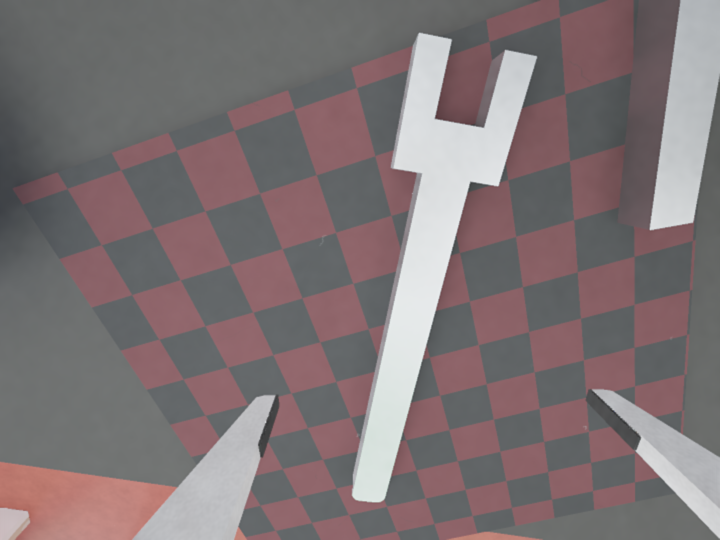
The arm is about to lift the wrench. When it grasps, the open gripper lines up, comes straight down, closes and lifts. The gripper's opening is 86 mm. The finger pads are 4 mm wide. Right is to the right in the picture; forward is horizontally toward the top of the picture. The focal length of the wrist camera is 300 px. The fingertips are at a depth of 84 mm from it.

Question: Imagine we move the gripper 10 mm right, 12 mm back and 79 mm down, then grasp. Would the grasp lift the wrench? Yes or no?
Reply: Yes

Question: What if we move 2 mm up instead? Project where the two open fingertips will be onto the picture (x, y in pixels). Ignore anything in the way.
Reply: (277, 404) and (591, 399)

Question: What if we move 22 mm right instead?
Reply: (356, 399) and (663, 394)
